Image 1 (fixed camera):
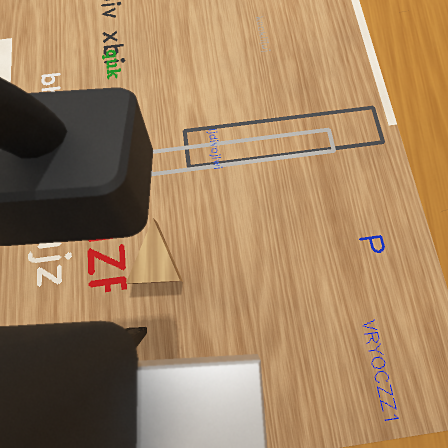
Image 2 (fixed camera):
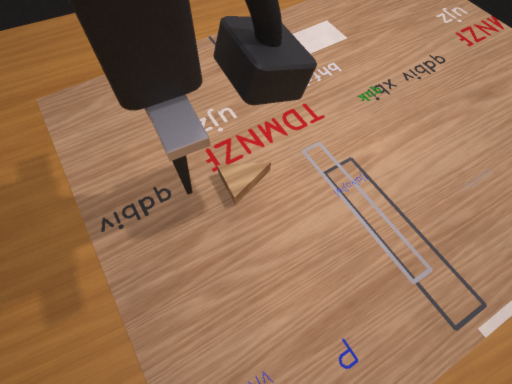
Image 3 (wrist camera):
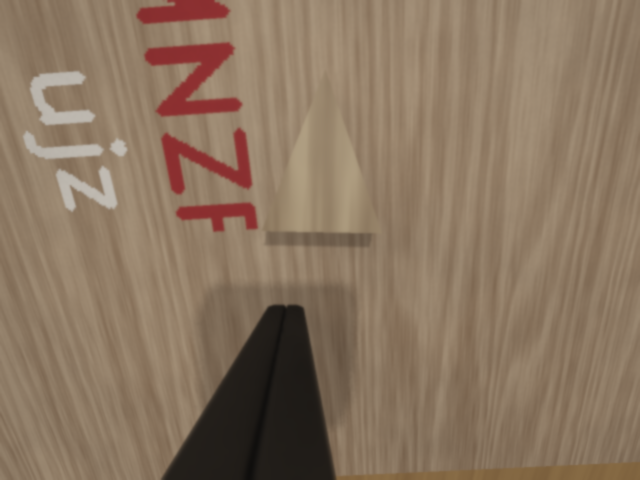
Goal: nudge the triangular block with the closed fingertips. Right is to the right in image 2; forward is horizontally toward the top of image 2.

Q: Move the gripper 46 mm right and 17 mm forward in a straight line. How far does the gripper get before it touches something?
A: About 27 mm
